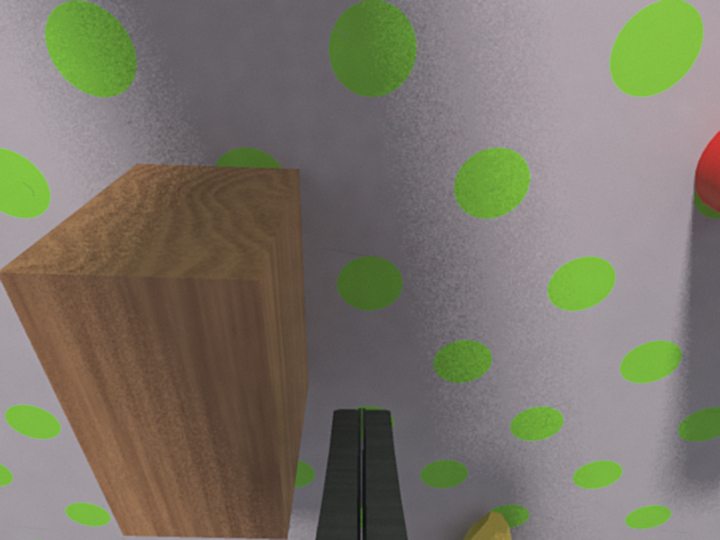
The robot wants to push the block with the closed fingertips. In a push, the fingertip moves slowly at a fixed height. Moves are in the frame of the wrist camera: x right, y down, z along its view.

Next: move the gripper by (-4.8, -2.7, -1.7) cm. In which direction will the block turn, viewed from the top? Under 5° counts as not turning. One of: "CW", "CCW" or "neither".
CCW

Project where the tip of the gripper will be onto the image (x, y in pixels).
(146, 319)

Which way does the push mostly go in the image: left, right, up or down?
left

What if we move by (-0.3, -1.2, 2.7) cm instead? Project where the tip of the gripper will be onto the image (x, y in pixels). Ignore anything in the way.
(352, 350)

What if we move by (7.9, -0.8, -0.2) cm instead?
(670, 385)

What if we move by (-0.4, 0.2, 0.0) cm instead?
(346, 424)

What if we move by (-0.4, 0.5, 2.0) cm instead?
(349, 411)
